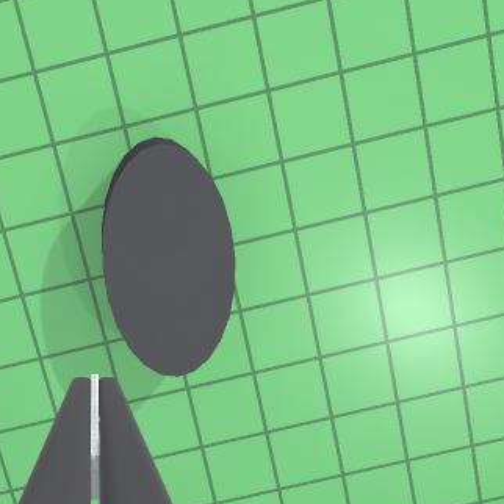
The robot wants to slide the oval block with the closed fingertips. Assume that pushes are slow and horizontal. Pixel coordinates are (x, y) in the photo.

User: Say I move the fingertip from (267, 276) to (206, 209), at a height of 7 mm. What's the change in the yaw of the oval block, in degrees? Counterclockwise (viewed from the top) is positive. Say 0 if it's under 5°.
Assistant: 21
